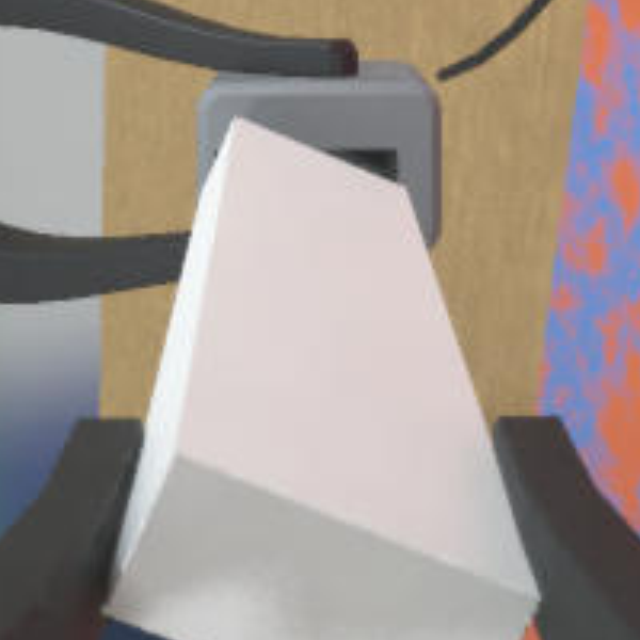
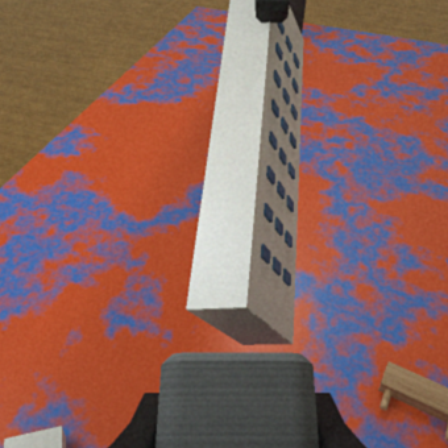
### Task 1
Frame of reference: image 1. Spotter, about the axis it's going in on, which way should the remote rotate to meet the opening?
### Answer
Counterclockwise
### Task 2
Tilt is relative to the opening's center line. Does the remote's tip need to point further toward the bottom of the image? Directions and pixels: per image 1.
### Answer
Yes
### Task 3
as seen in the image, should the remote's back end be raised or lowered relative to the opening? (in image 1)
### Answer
it should be raised.
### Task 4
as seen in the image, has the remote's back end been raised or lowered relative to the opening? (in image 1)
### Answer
it's been lowered.
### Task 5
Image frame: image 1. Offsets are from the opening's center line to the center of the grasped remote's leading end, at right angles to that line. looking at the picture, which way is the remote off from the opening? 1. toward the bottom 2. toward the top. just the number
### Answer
2
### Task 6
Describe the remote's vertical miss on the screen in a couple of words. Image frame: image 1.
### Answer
Too far up
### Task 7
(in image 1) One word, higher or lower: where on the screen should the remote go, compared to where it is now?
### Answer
lower
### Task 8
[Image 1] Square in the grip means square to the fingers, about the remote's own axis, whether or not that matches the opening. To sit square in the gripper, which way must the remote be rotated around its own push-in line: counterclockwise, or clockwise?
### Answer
It must be rotated counterclockwise, by 23.8 degrees.
